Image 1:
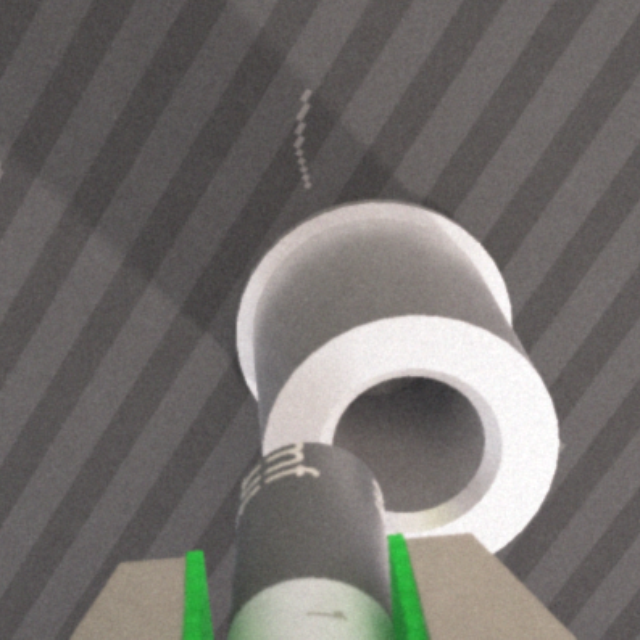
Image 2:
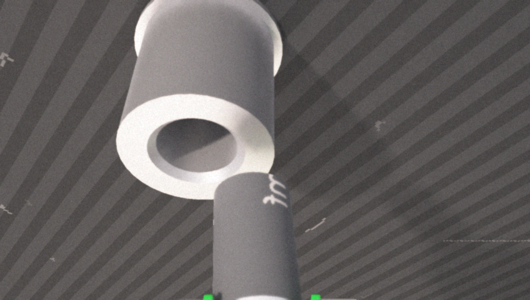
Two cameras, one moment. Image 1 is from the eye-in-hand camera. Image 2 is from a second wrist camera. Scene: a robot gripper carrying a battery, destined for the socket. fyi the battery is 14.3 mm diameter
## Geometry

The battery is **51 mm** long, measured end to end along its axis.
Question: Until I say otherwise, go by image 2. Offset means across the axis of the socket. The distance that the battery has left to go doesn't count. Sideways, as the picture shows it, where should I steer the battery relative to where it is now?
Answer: Further left

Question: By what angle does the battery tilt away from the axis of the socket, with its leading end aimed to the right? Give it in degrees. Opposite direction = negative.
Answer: -4
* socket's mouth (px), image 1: (410, 452)
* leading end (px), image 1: (310, 504)
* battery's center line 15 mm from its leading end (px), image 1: (311, 590)
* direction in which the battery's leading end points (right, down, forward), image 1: [0.05, -0.34, 0.94]
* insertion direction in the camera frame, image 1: [-0.01, -0.33, 0.94]
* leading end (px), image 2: (251, 194)
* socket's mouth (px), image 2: (196, 152)
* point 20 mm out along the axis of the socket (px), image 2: (185, 238)
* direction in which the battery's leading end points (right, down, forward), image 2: [-0.06, -0.75, 0.66]
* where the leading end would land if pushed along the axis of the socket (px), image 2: (253, 155)
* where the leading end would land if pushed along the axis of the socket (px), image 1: (303, 457)
